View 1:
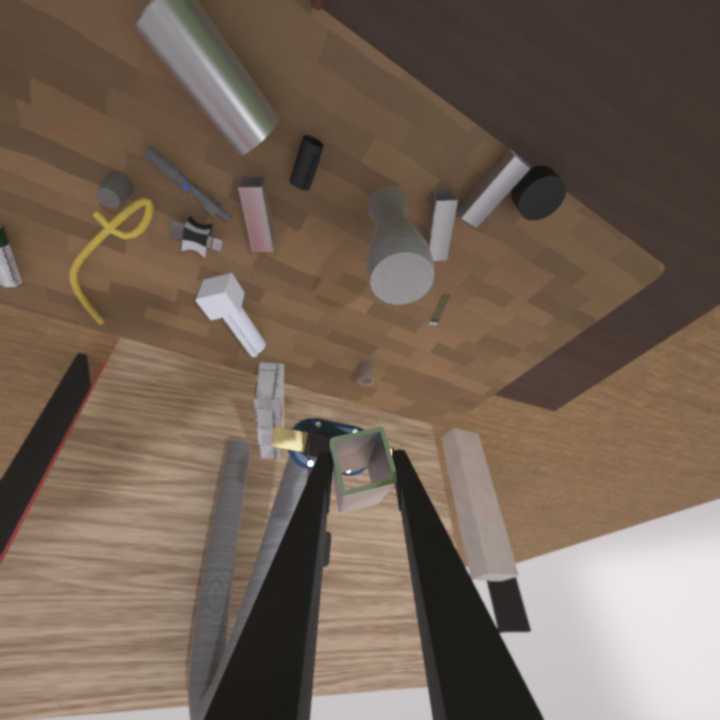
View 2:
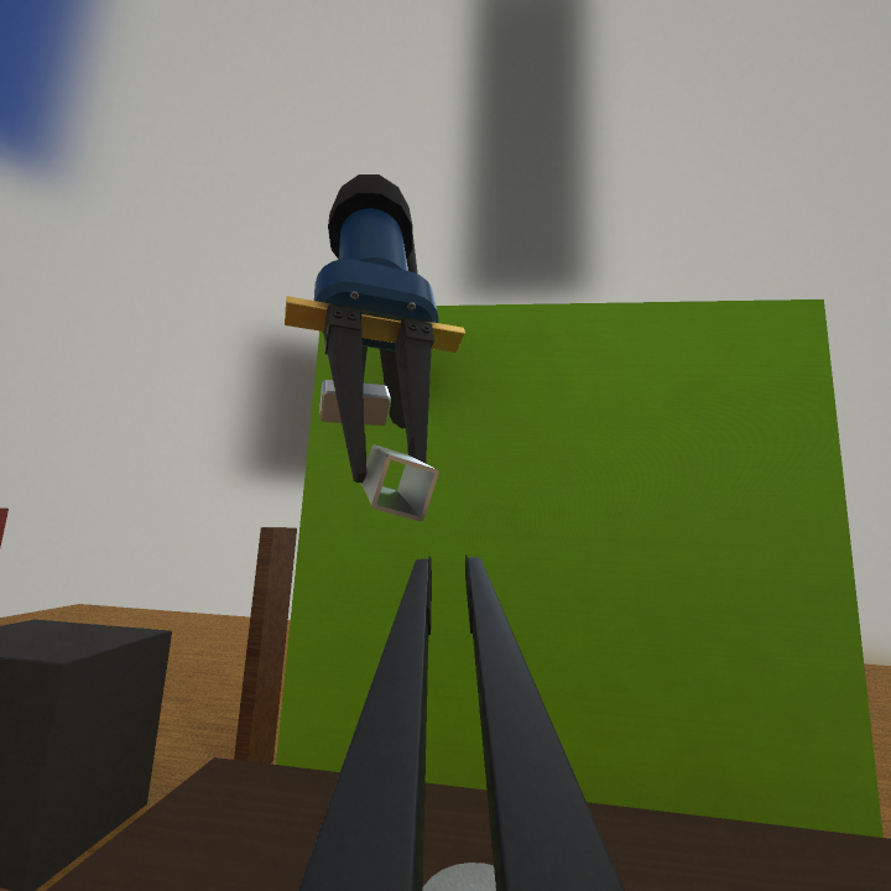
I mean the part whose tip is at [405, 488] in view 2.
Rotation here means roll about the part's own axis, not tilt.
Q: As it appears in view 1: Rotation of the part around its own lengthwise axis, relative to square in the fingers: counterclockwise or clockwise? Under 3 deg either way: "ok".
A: counterclockwise
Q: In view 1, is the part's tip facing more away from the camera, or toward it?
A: away
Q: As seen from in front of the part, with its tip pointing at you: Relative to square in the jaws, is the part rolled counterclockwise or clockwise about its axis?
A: clockwise
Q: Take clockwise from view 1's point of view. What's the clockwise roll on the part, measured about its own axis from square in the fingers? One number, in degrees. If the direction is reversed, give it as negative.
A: -12
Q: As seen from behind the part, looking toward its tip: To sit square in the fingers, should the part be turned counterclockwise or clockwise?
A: clockwise
